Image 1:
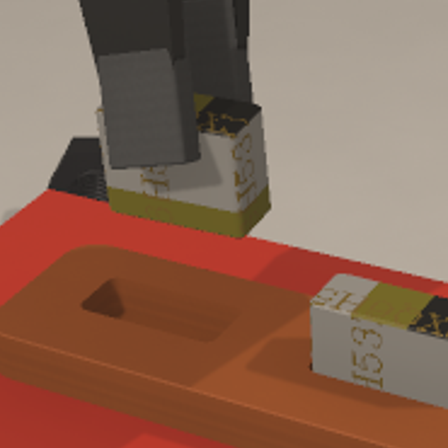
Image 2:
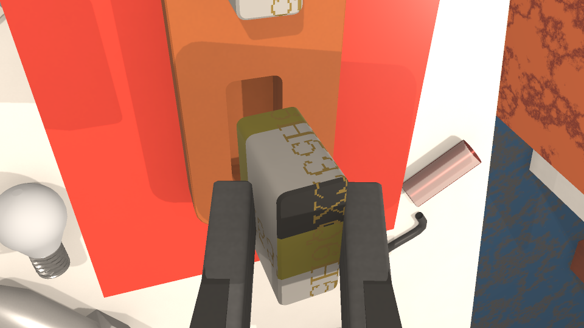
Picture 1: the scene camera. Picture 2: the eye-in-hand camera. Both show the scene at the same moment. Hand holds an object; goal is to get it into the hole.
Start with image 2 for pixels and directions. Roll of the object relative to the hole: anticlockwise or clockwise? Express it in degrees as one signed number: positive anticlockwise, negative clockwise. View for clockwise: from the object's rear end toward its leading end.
1
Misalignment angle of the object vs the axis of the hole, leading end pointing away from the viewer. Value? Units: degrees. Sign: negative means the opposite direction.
-2
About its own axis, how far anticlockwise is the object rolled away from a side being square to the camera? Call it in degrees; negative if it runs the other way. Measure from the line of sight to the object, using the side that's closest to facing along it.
-20
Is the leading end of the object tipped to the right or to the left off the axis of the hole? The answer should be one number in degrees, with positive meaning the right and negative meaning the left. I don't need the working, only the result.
-3
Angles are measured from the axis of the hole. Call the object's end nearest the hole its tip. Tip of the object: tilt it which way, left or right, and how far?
3° to the right
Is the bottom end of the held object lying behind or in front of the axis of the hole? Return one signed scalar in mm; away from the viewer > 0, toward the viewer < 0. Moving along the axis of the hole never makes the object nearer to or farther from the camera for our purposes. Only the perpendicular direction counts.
-7.0
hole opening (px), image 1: x=160, y=308
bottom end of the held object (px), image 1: x=190, y=210
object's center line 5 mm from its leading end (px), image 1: x=187, y=187
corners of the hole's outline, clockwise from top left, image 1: x=76, y=307, x=112, y=275, x=245, y=310, x=211, y=344
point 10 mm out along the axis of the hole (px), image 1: x=156, y=263
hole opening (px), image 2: x=256, y=133
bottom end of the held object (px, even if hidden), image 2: x=268, y=170
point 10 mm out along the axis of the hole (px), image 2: x=267, y=157
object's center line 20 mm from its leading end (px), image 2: x=307, y=241
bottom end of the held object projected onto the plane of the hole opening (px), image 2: x=243, y=112
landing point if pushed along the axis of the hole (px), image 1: x=196, y=309
